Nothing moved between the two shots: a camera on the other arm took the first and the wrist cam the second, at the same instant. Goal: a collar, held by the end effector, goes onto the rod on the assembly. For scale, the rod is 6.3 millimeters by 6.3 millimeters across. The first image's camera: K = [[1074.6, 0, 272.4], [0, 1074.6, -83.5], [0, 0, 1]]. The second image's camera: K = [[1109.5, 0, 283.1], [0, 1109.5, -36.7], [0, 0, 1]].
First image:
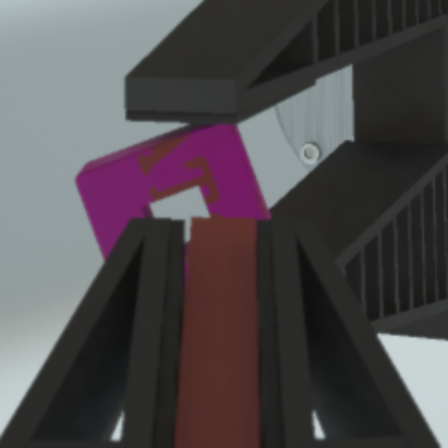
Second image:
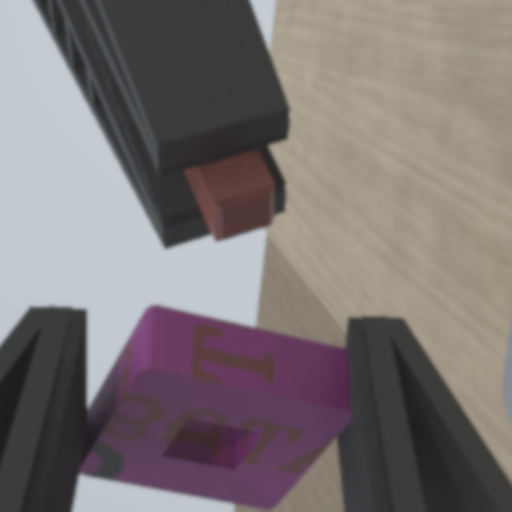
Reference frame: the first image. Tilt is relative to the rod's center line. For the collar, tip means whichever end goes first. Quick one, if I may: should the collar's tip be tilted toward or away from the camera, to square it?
Away

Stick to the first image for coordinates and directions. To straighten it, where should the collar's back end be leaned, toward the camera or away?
It should be leaned toward the camera.

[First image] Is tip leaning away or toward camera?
toward

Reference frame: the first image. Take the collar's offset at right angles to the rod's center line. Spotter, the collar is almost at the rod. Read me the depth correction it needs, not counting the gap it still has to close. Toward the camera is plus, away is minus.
+8 mm

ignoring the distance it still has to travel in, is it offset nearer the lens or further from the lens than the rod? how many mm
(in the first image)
further from the lens, 8 mm

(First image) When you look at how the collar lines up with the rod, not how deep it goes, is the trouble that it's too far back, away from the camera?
Yes

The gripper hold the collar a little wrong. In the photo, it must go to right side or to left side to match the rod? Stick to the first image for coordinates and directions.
Right side

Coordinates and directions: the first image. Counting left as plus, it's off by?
5 mm

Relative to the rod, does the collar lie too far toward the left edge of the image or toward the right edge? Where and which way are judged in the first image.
It lies too far toward the left edge.

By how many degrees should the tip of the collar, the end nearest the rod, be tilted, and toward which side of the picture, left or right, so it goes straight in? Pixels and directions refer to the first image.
2° to the right
